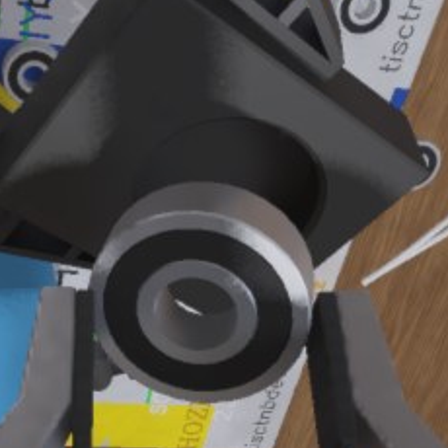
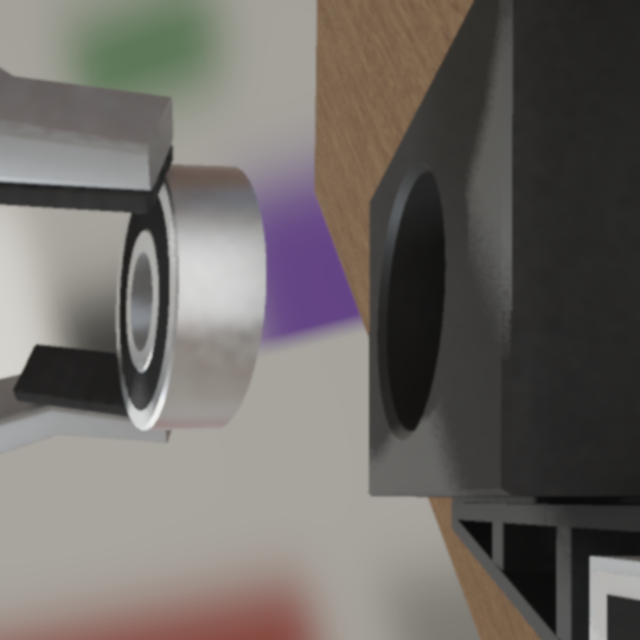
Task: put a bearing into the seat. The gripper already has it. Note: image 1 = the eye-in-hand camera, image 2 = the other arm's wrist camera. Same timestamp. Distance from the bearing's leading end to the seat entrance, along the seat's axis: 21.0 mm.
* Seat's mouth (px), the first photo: (225, 204)
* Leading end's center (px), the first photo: (205, 280)
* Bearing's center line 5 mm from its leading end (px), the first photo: (199, 300)
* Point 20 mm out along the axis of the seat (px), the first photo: (239, 296)
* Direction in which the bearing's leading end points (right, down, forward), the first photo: [0.24, -0.56, 0.79]
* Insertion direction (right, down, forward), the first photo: [0.00, -0.74, 0.67]
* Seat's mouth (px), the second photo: (405, 306)
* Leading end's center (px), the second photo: (216, 303)
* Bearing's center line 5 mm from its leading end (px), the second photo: (172, 302)
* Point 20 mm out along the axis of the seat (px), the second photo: (225, 314)
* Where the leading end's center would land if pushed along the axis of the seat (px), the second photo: (420, 293)
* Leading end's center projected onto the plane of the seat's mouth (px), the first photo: (194, 183)
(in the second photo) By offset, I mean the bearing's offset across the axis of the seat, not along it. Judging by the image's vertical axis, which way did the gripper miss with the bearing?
Up
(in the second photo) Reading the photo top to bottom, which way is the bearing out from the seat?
Toward the top
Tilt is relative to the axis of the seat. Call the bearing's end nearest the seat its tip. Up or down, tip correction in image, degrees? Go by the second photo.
Up 3°
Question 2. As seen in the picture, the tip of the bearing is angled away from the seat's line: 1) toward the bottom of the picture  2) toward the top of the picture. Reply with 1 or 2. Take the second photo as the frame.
1
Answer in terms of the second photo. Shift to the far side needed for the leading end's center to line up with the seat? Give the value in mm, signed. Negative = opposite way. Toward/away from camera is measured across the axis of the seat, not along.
6.3
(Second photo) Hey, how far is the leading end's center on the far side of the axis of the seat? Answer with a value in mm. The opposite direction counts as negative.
-6.3
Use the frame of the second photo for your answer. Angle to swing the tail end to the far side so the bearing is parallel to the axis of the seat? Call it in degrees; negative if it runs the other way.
19
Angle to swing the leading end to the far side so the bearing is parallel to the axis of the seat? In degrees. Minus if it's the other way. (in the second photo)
-19
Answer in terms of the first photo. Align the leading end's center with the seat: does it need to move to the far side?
Yes
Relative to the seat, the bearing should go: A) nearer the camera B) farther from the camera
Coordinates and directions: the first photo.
B
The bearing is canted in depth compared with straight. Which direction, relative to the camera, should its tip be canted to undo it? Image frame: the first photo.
Toward the camera
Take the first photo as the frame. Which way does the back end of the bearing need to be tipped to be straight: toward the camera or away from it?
The back end needs to be tipped away from the camera.
